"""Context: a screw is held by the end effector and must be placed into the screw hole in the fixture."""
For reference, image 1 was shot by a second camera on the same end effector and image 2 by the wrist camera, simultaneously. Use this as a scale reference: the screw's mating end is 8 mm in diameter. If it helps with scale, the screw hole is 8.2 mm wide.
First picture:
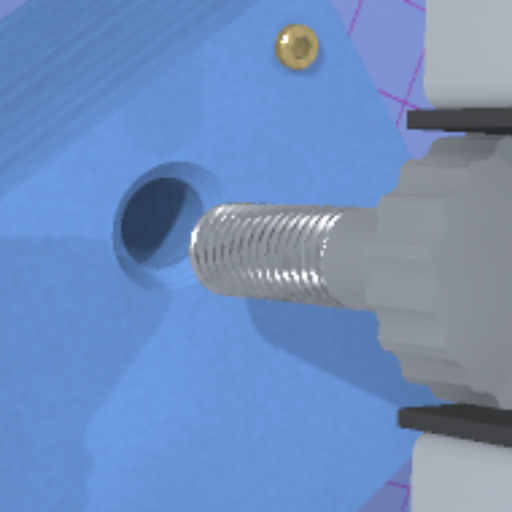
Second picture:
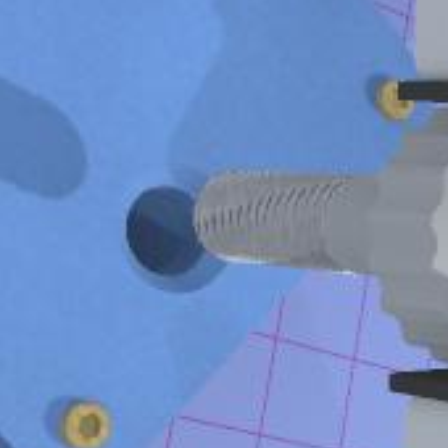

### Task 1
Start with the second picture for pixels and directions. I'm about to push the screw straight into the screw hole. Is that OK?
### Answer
No. Swing the screw's back end 9.7° up in the image, pivoting on its tip. Then push it straight in.
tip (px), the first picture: (227,248)
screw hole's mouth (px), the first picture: (173,227)
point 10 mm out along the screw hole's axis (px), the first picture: (235,251)
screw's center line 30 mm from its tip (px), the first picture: (456,265)
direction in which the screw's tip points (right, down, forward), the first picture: [-0.70, -0.02, 0.71]
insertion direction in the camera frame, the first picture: [-0.69, -0.19, 0.70]
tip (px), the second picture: (231,215)
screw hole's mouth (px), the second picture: (177,228)
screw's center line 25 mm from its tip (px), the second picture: (413,228)
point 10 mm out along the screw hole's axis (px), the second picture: (237,213)
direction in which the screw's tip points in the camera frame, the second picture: [-0.70, -0.02, 0.71]
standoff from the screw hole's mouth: 8.9 mm
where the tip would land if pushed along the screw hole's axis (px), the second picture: (178,228)
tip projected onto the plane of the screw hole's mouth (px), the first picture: (172,227)
